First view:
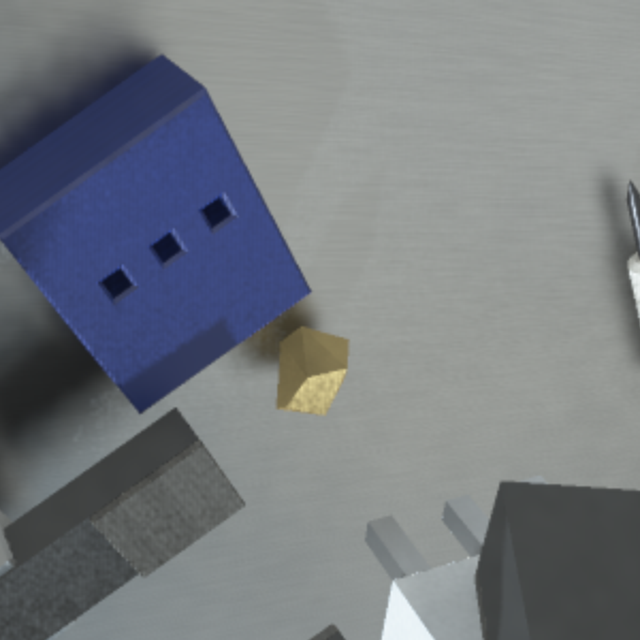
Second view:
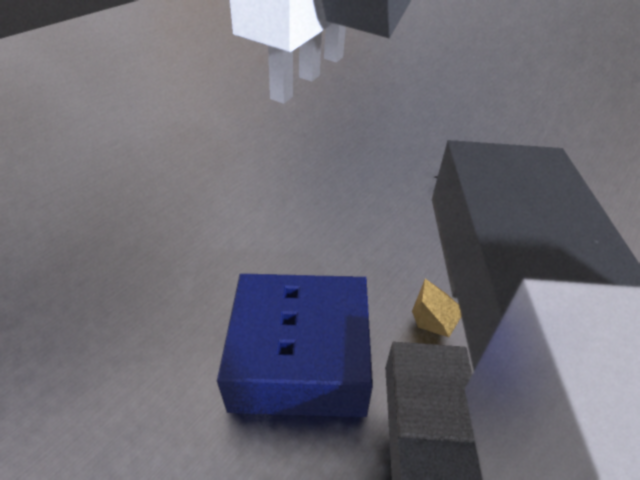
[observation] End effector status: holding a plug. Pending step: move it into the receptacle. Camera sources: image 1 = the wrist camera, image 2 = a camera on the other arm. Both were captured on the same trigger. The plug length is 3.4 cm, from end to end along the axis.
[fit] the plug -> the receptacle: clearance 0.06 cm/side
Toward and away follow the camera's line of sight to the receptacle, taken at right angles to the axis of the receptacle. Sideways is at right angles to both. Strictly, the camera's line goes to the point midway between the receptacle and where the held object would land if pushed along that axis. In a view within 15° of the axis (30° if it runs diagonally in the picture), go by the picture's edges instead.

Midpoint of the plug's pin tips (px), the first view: (454, 507)
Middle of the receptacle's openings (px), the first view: (168, 249)
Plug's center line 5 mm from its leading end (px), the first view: (474, 530)
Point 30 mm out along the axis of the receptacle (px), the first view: (226, 317)
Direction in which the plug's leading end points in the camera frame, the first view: [-0.39, -0.64, 0.66]
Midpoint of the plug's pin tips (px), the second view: (309, 76)
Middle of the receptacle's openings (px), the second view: (289, 318)
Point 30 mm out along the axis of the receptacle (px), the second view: (284, 262)
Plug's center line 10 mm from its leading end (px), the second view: (310, 33)
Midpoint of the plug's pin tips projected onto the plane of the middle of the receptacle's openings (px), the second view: (311, 300)
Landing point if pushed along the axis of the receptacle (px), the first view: (220, 255)

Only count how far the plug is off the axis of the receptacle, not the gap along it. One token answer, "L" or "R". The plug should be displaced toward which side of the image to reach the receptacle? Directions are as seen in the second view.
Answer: L

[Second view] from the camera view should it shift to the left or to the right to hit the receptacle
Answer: to the left

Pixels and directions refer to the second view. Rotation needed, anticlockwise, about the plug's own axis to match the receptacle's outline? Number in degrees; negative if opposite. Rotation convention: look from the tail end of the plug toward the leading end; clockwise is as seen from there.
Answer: 28

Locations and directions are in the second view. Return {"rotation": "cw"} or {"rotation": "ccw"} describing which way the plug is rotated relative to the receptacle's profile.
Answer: {"rotation": "cw"}

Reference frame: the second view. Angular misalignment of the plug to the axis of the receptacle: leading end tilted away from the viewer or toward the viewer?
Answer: Away

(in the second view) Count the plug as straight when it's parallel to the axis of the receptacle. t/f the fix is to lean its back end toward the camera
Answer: false

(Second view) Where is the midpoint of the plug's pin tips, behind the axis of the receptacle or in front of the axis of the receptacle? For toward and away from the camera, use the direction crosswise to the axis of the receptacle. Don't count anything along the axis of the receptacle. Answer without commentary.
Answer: Behind

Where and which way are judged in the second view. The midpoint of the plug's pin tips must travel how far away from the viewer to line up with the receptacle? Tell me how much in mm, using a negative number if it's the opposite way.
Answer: -7.4

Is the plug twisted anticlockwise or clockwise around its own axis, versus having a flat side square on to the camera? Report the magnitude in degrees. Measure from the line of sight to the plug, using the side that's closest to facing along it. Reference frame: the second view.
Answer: Clockwise, 30°

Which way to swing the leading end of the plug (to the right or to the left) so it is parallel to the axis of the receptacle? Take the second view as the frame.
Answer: Right

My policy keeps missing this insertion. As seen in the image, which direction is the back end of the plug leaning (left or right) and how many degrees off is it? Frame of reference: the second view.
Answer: Right, 2 degrees
